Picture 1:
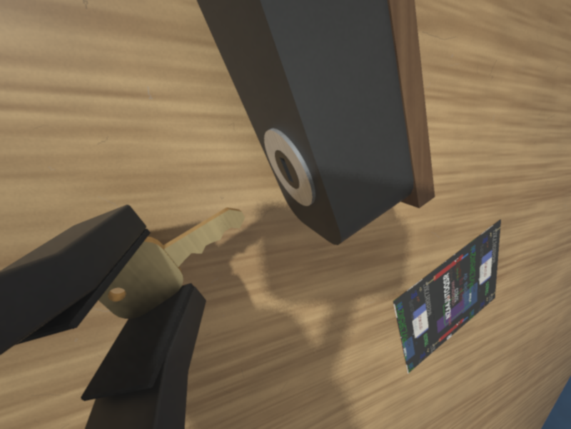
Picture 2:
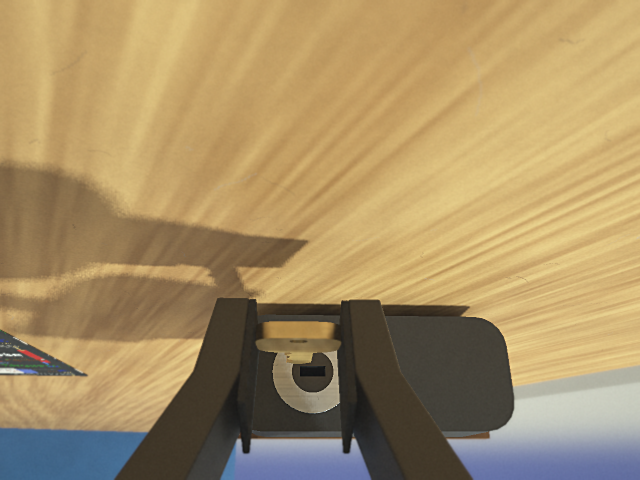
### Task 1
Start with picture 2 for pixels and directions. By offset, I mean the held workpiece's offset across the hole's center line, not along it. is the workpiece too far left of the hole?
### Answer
yes
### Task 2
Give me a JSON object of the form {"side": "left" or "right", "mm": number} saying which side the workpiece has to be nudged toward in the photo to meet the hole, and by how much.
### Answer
{"side": "right", "mm": 5}
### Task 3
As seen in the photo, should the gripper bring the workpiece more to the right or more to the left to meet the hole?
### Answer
It should bring it more to the right.
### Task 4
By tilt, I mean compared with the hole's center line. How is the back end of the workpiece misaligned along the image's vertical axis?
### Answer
Tilted down
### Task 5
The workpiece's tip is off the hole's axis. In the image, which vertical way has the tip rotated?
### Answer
Up
